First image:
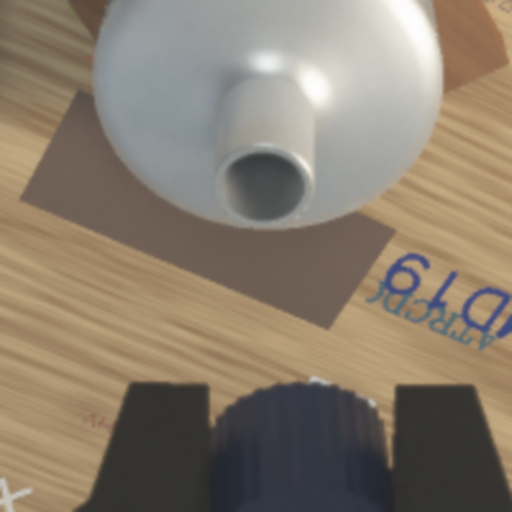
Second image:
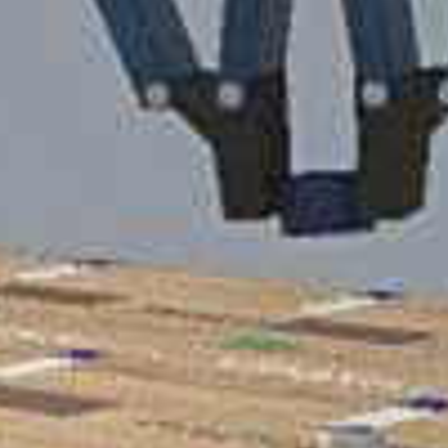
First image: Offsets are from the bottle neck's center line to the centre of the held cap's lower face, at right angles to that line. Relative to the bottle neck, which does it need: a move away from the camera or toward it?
toward

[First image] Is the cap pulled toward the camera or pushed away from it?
pushed

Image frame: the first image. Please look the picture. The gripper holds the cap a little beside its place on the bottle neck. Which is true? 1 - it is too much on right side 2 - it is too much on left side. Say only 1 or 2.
1

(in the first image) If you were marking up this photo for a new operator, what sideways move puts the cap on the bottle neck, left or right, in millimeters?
Left, 4.8 mm

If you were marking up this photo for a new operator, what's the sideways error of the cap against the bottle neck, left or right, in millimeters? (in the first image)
Right, 4.8 mm

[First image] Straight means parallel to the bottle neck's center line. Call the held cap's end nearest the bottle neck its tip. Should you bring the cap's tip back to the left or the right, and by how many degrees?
The right, 4.0°

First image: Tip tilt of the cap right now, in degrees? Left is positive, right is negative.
+4.0°

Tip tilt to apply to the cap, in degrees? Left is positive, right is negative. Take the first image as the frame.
-4.0°

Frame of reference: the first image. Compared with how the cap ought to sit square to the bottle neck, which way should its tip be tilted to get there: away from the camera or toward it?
Away from the camera

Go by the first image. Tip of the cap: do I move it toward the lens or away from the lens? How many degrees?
Away from the lens, 9.0°
